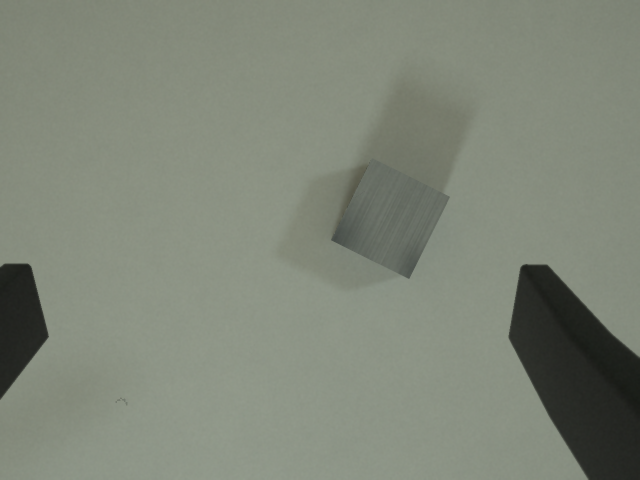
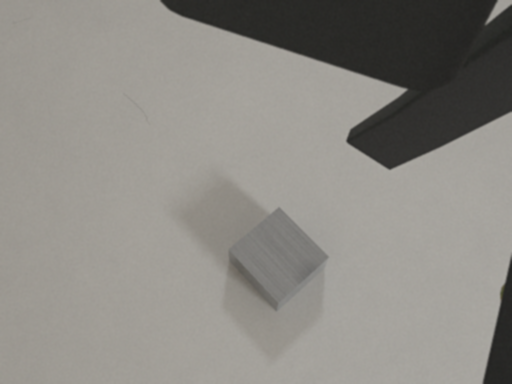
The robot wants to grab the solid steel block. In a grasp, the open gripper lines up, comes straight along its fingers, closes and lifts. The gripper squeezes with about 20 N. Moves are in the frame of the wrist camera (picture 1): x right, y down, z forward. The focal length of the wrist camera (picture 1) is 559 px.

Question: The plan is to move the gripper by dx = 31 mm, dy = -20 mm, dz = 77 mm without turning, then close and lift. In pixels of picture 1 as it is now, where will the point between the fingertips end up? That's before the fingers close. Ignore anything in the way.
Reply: (381, 221)

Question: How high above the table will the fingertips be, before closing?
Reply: 7 mm

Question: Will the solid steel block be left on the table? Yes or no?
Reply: No
